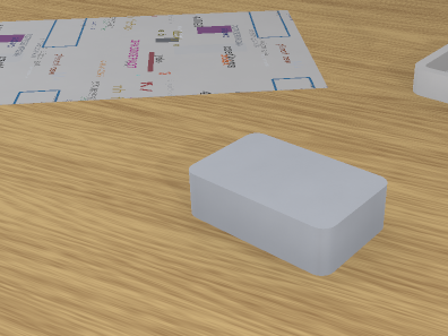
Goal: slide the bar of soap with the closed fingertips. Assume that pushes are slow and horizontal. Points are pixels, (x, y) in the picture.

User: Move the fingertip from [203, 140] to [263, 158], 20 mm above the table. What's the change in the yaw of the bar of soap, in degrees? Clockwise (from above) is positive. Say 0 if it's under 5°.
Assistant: 8
